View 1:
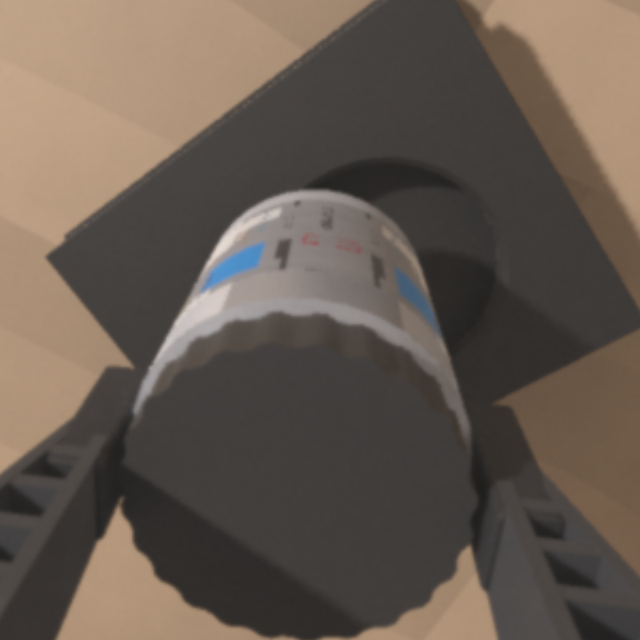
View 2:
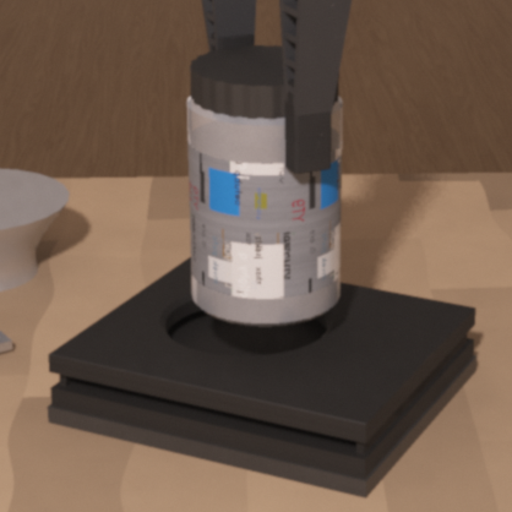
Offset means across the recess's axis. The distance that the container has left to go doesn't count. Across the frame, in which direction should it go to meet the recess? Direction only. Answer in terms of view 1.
right
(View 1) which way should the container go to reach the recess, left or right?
right
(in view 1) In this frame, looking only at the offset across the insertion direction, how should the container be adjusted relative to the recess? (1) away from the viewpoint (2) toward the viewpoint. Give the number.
1
